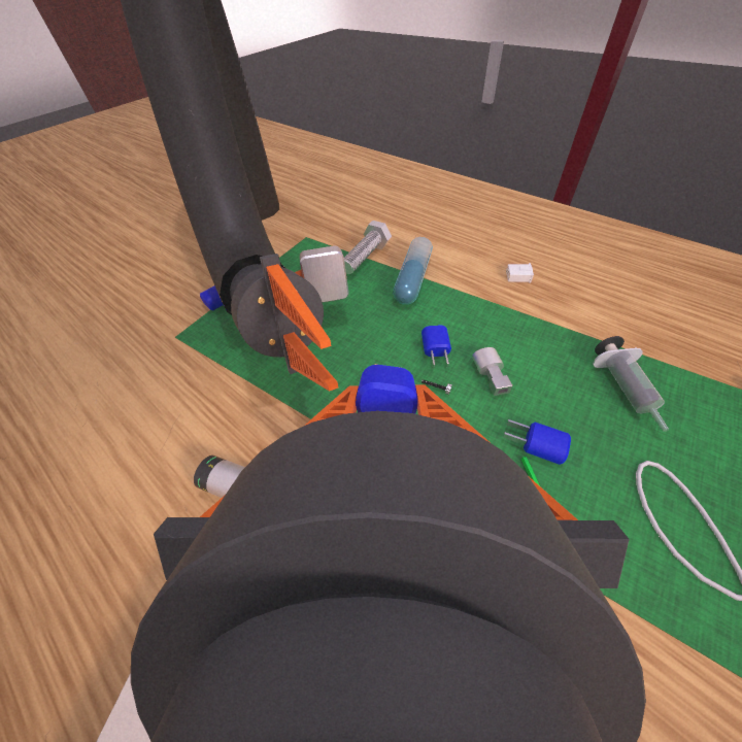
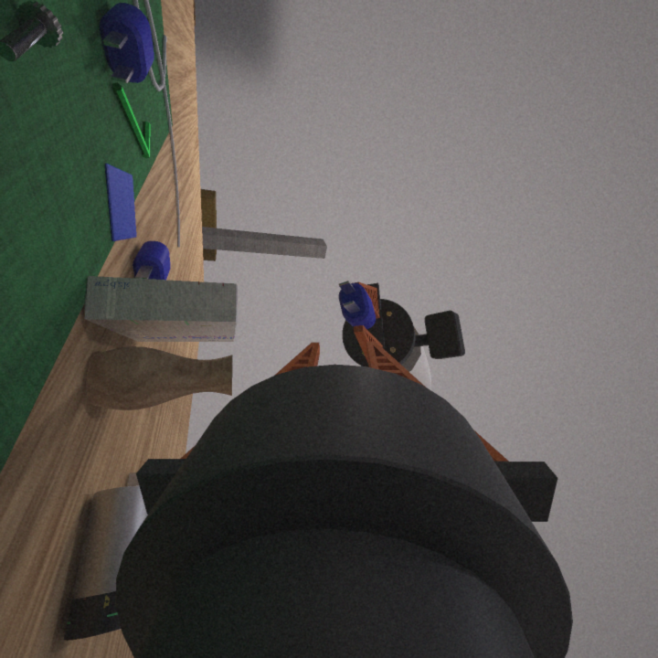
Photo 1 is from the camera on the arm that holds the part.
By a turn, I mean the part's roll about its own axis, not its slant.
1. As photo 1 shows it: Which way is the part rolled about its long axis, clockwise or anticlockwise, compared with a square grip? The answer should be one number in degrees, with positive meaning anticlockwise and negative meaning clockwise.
-9
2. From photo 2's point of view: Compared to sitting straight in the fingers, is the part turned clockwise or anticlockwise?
Anticlockwise
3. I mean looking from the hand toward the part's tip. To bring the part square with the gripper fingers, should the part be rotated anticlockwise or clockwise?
Anticlockwise
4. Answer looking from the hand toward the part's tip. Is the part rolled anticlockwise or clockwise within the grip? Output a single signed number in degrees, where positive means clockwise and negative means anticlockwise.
9
